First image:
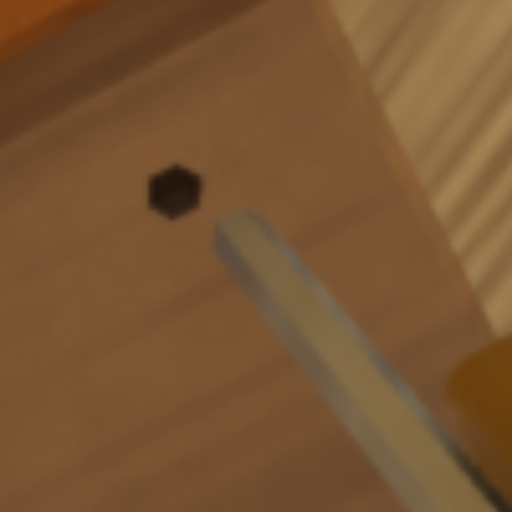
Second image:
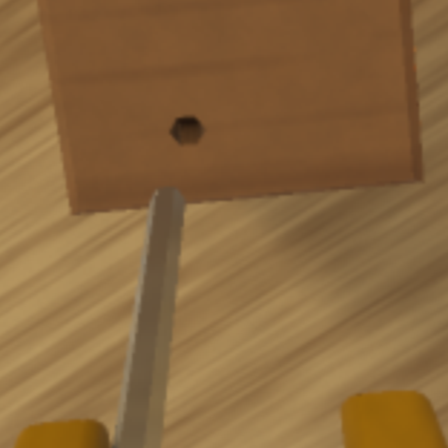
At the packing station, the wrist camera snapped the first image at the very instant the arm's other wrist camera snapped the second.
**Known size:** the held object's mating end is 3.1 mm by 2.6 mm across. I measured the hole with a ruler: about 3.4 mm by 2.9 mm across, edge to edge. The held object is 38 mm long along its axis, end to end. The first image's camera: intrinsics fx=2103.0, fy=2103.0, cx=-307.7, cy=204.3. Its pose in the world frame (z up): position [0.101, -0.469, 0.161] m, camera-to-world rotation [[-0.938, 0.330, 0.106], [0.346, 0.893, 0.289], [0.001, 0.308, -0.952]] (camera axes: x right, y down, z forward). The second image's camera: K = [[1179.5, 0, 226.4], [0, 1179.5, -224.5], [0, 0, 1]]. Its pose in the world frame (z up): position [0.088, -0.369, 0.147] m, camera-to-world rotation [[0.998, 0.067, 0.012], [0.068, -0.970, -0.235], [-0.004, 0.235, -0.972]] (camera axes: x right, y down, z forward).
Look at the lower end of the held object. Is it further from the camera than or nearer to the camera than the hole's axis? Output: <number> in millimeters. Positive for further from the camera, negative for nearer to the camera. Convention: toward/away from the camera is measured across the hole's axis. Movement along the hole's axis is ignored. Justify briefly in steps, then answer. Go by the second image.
The second image: leading end at [167, 200], hole at [187, 131]
The first image: leading end at [238, 234], hole at [174, 192]
Let g be the gap along the axis, d the offset away from the second image's camera, and s the offset to the right in the second image
s ≈ -1.2 mm
In the second image it looks 5.7 mm out along the axis: 0.51 g + 0.86 d + 0.01 s = 5.7
In the first image it looks 3.6 mm out along the axis: 0.37 g - 0.88 d - 0.28 s = 3.6
Solving: g = 10.2 mm, d = 0.6 mm
Final answer: +0.6

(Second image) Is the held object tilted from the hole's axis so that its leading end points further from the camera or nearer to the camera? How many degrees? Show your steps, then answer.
If it were straight, the held object would be seen about 34° from end-on
It's seen about 32° from end-on
Its rear end leans 34 - 32 = 2° nearer to the camera, so its leading end points further from the camera
Final answer: 2° further

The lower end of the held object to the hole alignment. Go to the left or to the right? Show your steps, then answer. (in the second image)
Leading end at [167, 200], hole at [187, 131]
Gap along the axis ≈ 10.2 mm
Pushed straight in, it lands at [173, 135]
Its miss has a component of 13.5 px to the left
Scale that way ≈ 10.81 px/mm
Offset = 13.5 / 10.81 = 1.2 mm
Final answer: right
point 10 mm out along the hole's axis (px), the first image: [217, 251]
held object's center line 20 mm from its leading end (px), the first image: [370, 398]
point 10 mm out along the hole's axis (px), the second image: [183, 193]
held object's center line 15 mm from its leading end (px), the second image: [153, 315]
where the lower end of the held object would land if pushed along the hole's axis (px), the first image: [193, 175]

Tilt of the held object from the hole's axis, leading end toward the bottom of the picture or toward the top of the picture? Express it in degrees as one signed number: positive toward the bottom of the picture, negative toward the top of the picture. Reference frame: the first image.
-1
